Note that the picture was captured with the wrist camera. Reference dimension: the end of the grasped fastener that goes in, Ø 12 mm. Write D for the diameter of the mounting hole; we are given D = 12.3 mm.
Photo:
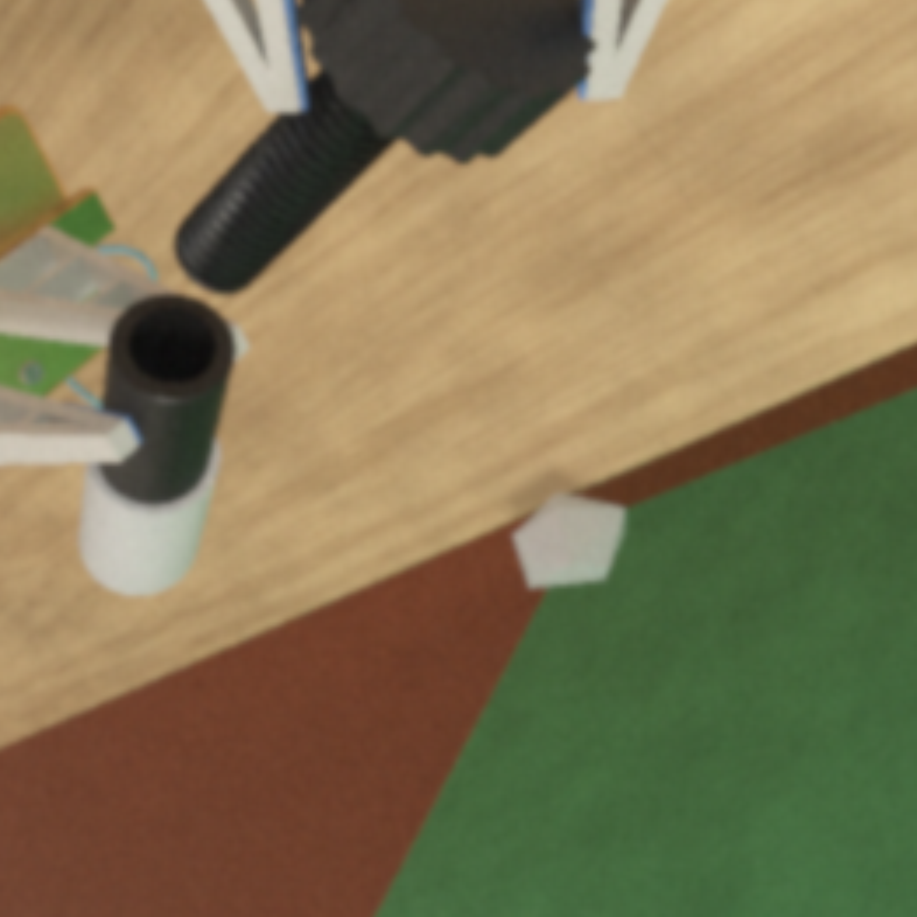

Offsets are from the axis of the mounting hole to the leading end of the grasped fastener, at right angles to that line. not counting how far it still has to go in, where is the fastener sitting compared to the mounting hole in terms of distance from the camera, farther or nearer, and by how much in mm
nearer, 1.4 mm

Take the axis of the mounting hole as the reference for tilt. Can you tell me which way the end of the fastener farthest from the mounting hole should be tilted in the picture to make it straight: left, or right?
Left

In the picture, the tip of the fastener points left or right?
left

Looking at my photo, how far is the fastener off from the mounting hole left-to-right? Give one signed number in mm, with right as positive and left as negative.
+3.2 mm

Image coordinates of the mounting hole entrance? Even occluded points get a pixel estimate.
(172, 345)

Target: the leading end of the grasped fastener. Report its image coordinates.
(213, 255)

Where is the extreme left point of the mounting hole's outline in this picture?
(128, 337)

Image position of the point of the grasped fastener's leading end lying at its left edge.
(172, 238)

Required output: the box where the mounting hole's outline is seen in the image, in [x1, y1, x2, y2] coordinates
[128, 307, 216, 383]

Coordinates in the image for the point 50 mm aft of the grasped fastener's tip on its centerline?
(445, 14)

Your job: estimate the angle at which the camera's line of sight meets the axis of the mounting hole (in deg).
32°

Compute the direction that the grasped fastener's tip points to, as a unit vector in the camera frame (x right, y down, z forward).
[-0.54, 0.53, 0.65]

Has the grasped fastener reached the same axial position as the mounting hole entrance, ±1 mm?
no

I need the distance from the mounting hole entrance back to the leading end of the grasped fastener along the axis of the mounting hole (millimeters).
24.5 mm

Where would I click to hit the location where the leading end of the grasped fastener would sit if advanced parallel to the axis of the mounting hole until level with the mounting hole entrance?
(193, 357)
